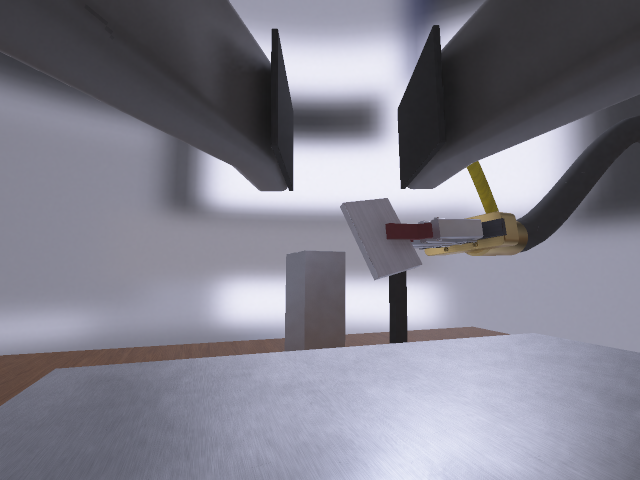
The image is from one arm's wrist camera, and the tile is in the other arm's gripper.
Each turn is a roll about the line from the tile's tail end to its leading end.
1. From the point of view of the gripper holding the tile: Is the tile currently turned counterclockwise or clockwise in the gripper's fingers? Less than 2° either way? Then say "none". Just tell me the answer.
Clockwise
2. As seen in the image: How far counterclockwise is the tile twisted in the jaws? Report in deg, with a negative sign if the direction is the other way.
+18
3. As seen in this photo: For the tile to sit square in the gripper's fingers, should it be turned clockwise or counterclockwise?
Clockwise
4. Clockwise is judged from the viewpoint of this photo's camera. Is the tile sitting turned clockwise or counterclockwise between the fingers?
Counterclockwise
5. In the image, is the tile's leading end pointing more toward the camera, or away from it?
Toward
